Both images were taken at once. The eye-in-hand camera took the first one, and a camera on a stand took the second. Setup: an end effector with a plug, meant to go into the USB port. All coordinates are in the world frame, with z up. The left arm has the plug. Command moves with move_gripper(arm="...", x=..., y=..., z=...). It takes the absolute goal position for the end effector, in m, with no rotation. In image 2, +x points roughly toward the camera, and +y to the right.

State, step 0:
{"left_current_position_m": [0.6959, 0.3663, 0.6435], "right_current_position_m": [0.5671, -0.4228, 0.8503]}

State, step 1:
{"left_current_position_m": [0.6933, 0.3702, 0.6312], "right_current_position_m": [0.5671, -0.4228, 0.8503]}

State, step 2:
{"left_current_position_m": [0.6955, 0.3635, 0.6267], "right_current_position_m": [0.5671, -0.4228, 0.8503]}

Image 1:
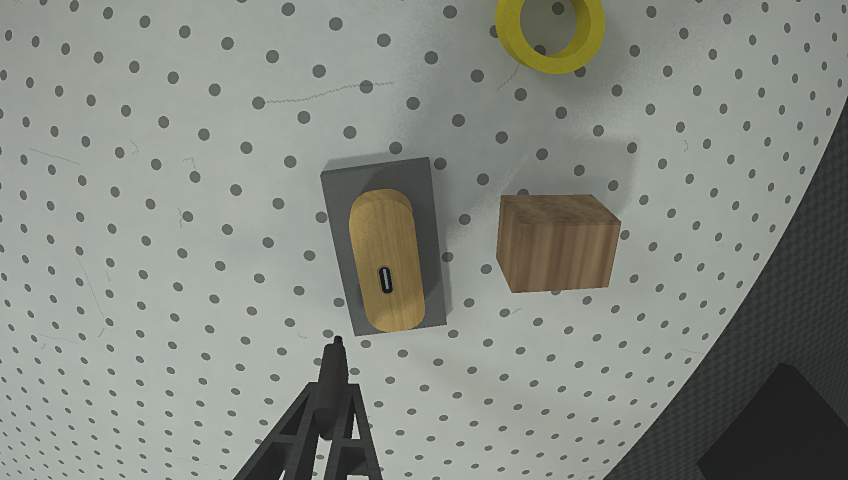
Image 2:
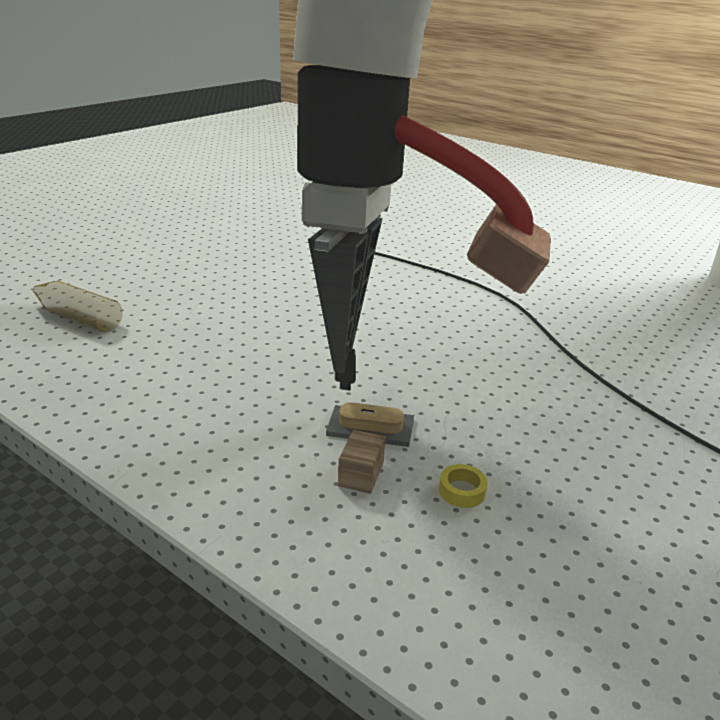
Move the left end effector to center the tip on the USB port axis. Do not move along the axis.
move_gripper(arm="left", x=0.7170, y=0.3772, z=0.6267)
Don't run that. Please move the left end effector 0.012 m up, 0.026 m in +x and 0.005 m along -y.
move_gripper(arm="left", x=0.7215, y=0.3585, z=0.6387)
